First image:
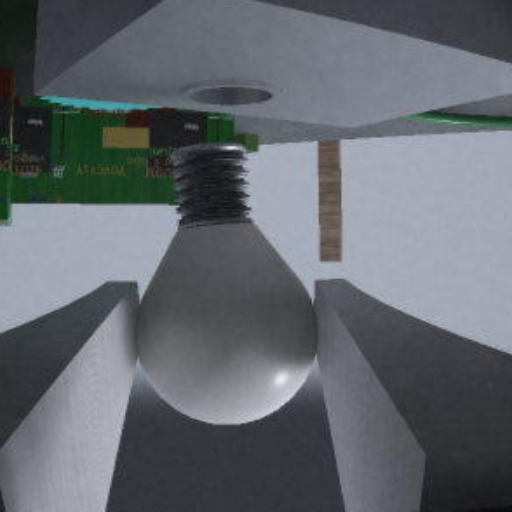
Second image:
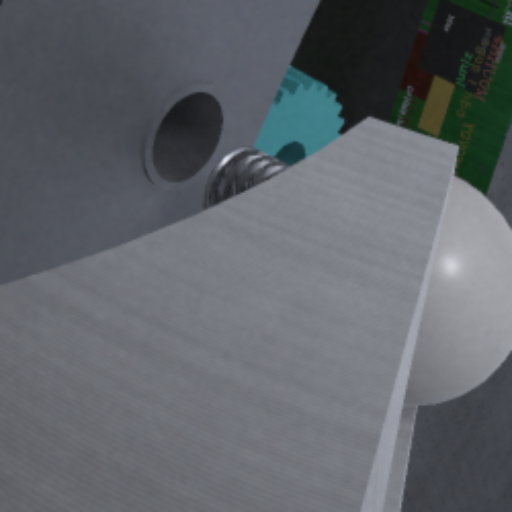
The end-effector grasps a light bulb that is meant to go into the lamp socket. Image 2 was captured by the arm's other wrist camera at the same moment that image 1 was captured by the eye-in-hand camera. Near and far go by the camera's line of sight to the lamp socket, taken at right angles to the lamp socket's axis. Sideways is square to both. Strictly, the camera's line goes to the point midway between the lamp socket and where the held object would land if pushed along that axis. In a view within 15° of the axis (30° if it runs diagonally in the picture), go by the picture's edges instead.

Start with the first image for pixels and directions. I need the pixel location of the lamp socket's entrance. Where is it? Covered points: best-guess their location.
x=230, y=96

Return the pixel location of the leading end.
x=208, y=150

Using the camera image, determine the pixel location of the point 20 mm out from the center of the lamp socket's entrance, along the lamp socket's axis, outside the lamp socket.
x=231, y=188

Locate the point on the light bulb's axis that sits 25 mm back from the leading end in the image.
x=219, y=266

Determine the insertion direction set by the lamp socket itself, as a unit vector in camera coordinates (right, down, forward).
[-0.01, -1.00, 0.07]

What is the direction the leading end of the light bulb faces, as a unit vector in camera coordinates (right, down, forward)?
[-0.10, -0.99, 0.11]

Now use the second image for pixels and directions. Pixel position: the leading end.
x=235, y=187

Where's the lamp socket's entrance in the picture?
x=188, y=137

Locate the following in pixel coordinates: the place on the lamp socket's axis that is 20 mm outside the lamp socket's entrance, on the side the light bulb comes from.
x=265, y=189

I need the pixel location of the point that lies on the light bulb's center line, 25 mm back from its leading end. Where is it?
x=336, y=247

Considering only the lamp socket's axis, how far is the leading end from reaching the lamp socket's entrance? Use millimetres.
12 mm

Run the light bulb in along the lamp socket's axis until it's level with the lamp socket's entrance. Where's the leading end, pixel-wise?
x=192, y=158

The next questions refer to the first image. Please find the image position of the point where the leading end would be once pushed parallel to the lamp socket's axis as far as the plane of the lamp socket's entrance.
x=208, y=97

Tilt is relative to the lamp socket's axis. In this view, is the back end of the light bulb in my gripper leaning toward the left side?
No

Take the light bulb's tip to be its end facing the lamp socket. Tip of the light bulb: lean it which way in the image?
Right

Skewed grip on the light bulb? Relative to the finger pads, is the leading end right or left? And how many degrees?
5.1° left

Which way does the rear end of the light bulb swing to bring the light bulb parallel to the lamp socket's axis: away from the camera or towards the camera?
Away

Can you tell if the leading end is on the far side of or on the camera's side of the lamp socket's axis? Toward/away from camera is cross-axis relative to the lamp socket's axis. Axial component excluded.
Far side

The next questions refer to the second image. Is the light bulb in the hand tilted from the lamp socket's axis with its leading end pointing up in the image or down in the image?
Down

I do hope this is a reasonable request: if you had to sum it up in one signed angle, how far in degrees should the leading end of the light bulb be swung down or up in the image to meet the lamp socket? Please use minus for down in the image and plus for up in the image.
+1.6°
